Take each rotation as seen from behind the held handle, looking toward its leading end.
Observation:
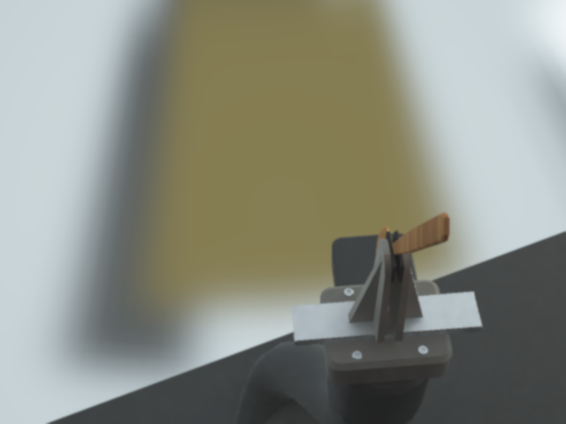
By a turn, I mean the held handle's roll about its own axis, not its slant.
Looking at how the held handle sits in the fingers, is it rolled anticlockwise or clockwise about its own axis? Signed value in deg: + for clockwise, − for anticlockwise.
-6
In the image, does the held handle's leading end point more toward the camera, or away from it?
toward
